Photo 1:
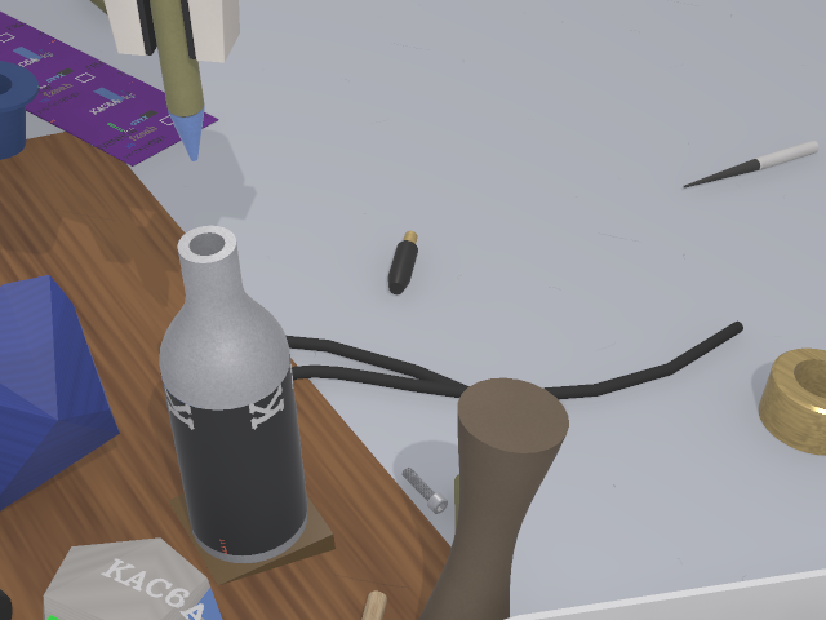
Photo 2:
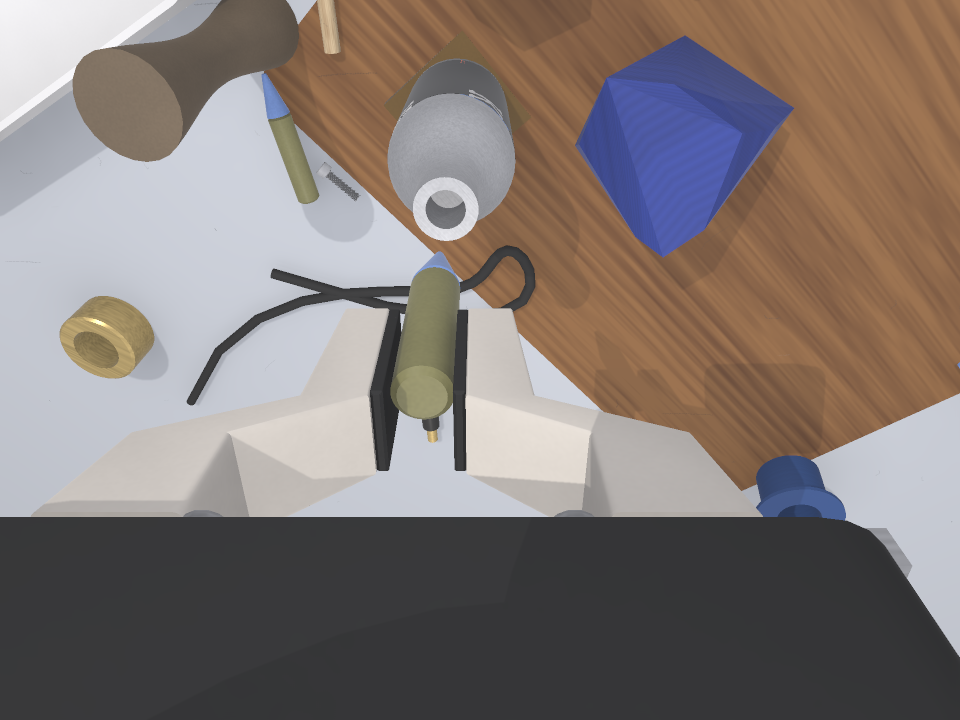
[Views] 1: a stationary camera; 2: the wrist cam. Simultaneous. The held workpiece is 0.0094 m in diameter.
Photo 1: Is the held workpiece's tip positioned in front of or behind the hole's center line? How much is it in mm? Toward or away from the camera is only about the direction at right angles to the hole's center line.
0.0 mm
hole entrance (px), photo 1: (207, 244)
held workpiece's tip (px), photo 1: (194, 159)
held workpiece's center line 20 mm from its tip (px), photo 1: (184, 95)
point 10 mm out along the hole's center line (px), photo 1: (202, 215)
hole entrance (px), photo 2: (445, 209)
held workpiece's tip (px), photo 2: (439, 255)
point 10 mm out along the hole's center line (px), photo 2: (443, 223)
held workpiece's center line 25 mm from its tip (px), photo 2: (433, 309)
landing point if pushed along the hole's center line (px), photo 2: (445, 210)
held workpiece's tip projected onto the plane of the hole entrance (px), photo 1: (207, 244)
